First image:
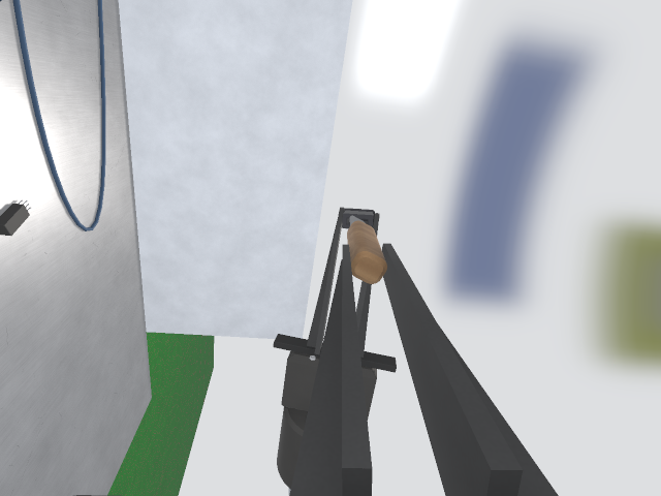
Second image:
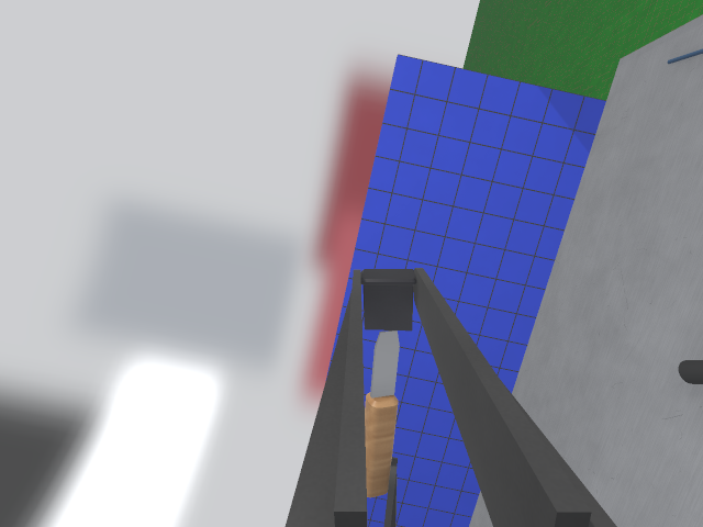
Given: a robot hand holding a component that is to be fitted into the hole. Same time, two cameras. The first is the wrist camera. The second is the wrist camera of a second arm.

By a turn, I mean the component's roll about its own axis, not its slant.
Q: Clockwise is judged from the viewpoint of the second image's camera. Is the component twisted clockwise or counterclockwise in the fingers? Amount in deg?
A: 30° counterclockwise

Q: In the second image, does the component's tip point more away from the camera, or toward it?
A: toward

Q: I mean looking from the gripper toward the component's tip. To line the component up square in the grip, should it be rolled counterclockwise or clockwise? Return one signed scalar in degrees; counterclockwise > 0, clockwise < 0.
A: +30
